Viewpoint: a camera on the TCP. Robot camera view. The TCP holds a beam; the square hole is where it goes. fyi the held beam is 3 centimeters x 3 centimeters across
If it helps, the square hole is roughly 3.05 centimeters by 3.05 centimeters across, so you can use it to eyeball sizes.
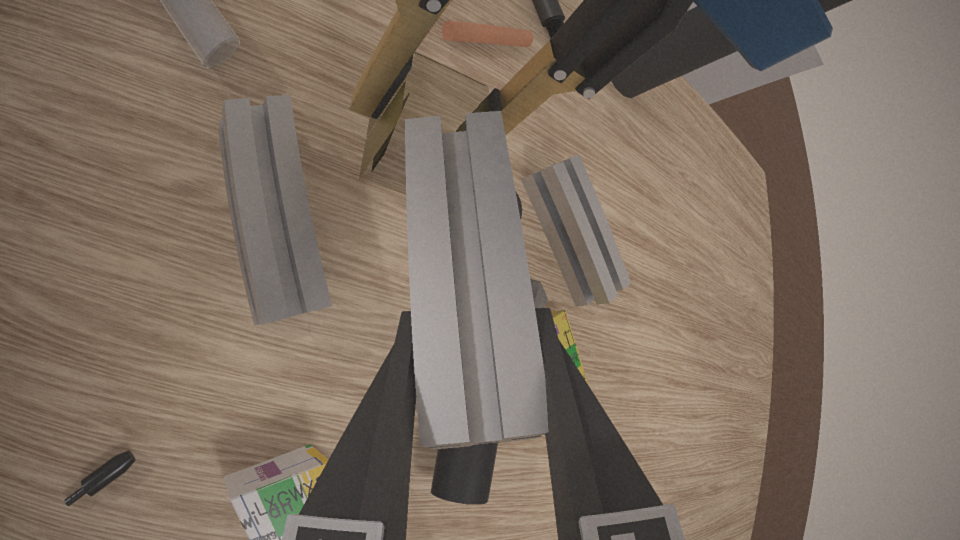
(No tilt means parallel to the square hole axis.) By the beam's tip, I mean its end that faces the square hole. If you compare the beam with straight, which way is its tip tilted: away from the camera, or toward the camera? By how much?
Toward the camera, 3 degrees
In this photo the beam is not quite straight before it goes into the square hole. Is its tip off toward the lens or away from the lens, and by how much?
Toward the lens, 3°
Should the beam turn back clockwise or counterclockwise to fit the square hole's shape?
clockwise
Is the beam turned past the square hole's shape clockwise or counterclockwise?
counterclockwise
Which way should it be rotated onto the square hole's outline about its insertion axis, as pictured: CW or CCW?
CW
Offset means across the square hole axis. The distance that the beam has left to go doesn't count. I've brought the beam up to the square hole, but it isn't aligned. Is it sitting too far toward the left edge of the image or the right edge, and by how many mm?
The right edge, 11 mm
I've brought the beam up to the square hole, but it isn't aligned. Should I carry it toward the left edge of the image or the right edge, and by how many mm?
The left edge, 11 mm
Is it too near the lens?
Yes
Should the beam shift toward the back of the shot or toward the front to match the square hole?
Toward the back
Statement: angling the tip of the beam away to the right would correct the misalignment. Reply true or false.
true
